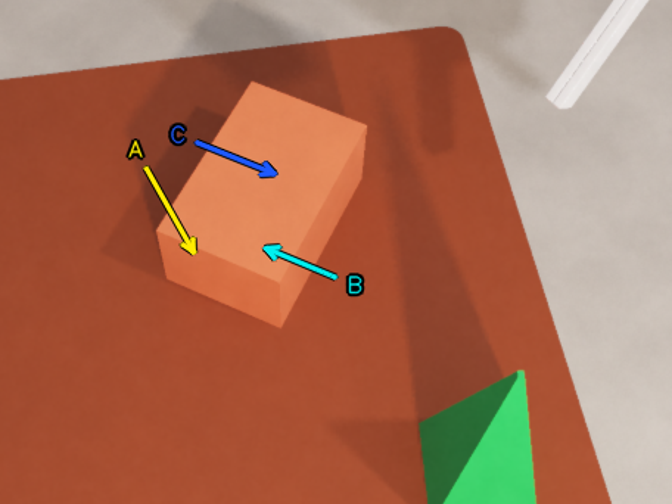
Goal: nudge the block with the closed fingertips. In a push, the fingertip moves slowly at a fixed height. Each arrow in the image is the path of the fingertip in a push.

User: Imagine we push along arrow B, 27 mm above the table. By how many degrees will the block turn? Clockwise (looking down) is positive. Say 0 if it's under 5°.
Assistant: 18
